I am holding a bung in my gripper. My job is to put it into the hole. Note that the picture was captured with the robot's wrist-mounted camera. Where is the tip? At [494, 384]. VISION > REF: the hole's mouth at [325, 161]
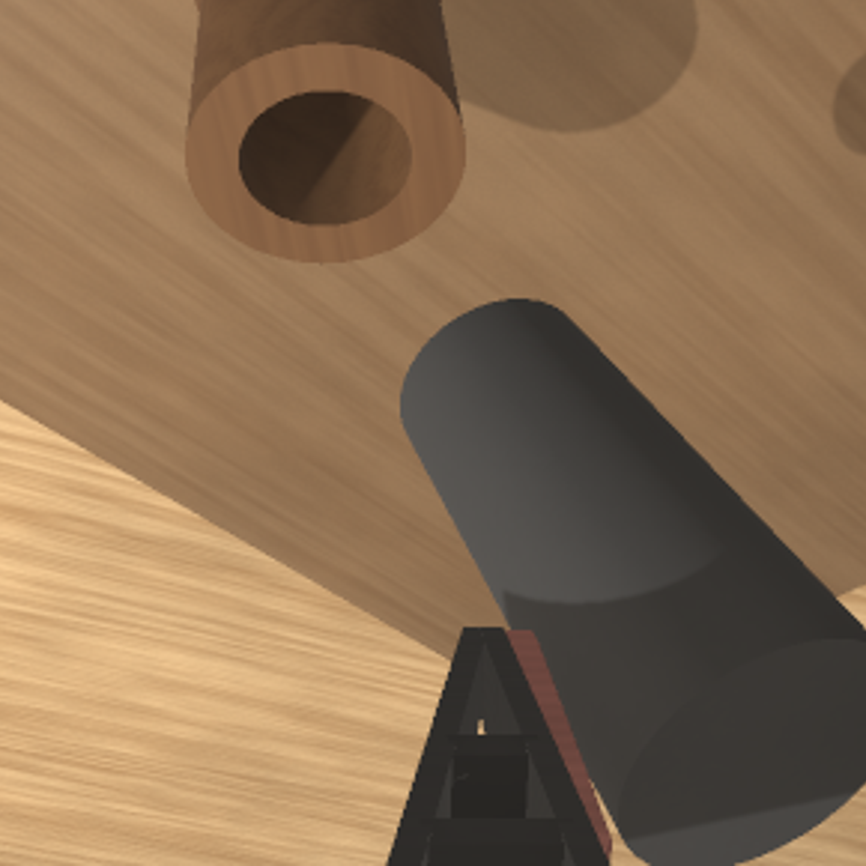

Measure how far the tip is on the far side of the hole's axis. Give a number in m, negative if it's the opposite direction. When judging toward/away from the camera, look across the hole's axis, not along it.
-0.001

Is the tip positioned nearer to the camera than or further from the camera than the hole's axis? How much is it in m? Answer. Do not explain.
0.001 m nearer

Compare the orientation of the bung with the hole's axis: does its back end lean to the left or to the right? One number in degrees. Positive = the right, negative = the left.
+18

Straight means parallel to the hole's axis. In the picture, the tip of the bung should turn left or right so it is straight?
right

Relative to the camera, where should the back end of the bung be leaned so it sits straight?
Away from the camera

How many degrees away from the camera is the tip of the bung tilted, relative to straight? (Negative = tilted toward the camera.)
9°

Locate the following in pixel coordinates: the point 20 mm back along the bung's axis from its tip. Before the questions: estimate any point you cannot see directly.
[592, 520]

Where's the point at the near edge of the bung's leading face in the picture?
[484, 304]

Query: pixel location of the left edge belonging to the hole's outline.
[239, 169]
